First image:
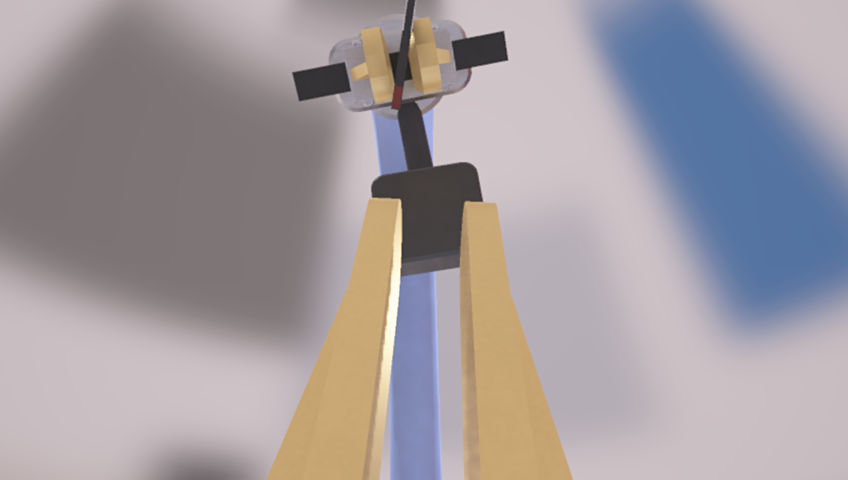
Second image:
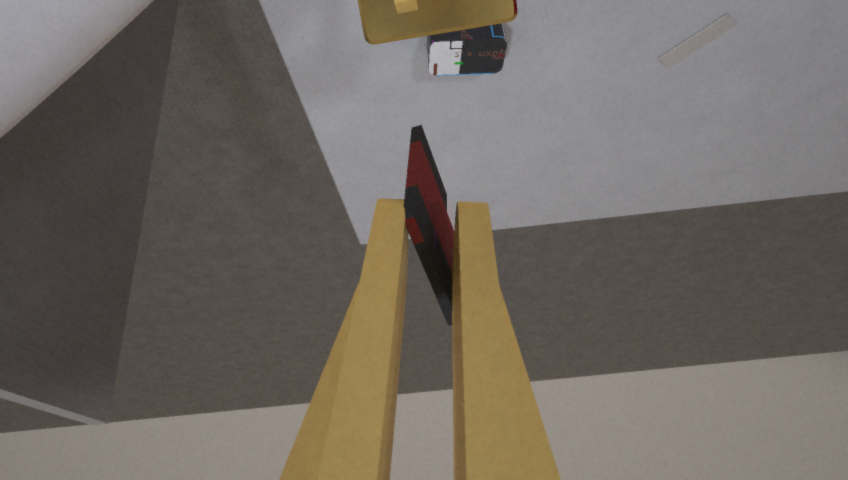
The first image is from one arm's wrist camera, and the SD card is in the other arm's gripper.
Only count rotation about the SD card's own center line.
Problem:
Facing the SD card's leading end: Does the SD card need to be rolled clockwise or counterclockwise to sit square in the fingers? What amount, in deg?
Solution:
counterclockwise, 20°
